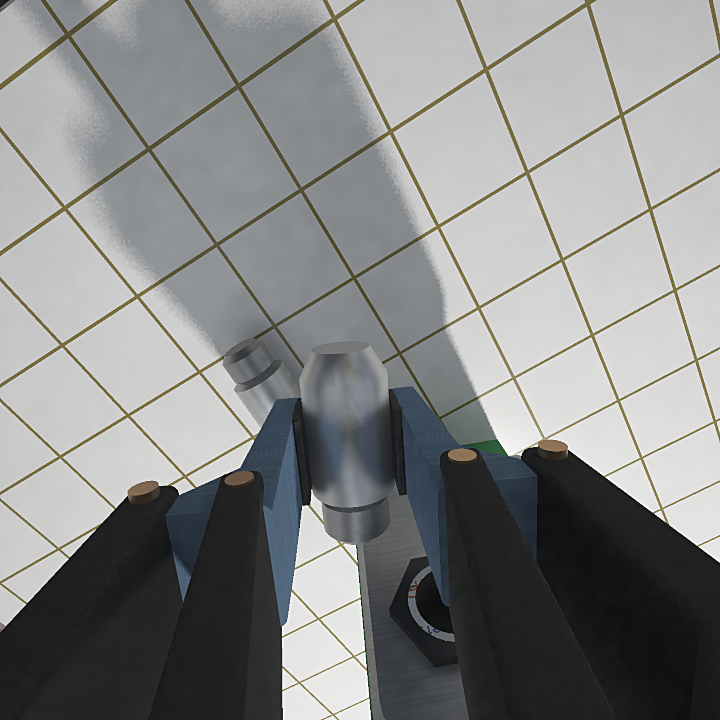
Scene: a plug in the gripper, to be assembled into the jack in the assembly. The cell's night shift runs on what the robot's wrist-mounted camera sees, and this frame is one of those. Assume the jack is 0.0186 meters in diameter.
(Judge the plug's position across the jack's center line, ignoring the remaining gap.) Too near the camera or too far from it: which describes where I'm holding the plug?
Too far from it.
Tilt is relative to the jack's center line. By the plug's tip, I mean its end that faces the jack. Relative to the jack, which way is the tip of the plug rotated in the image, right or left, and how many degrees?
Left, 4 degrees
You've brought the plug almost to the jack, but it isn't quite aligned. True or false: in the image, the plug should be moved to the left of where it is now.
False
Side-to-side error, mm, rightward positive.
-21.8 mm
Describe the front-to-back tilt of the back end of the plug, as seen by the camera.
Leaning away from the camera
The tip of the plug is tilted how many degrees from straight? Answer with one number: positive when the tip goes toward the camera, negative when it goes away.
+9°
